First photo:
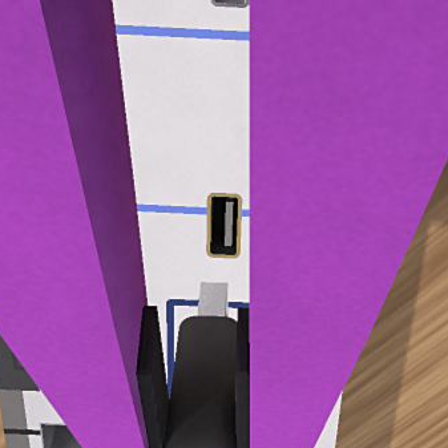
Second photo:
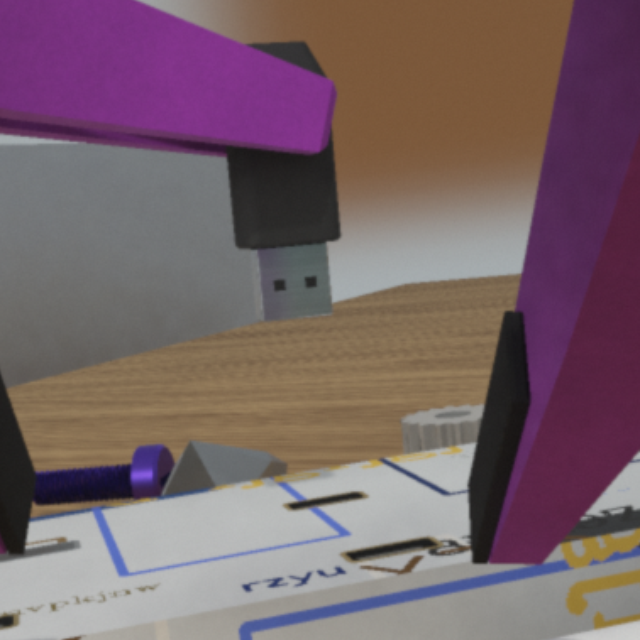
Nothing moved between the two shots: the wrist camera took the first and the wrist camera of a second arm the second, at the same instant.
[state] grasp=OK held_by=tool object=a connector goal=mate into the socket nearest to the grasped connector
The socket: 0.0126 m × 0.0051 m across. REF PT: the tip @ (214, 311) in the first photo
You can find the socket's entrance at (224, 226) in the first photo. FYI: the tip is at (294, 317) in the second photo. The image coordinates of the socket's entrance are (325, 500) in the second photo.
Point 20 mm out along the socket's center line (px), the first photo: (219, 282)
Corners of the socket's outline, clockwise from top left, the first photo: (211, 196), (238, 197), (236, 255), (210, 254)
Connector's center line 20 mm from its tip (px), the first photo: (208, 389)
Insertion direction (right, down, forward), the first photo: [0.01, -0.62, 0.78]
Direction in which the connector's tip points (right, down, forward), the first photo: [0.01, -0.65, 0.76]
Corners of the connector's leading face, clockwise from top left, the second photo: (256, 320), (325, 313), (333, 314), (262, 322)
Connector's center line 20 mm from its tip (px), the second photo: (283, 195)
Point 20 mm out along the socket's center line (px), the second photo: (311, 384)
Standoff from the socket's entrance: 31.5 mm
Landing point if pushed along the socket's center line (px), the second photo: (317, 502)
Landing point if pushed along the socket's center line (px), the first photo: (222, 219)

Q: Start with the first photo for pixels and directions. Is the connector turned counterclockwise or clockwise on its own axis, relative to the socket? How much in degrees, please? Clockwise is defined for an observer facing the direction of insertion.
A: Counterclockwise, 1.9 degrees

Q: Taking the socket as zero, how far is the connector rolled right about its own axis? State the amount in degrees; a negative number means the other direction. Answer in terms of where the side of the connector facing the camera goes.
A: -1.9

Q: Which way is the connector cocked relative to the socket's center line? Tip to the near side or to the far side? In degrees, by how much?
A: Near side, 2.0 degrees

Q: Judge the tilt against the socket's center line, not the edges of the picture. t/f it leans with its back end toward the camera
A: false

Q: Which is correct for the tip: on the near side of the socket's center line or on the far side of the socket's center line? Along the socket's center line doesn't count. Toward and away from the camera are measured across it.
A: Near side

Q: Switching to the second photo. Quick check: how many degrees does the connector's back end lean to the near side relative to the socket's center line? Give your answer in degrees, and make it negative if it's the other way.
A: -0.5

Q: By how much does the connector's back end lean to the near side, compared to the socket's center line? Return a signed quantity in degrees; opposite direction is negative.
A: -0.5
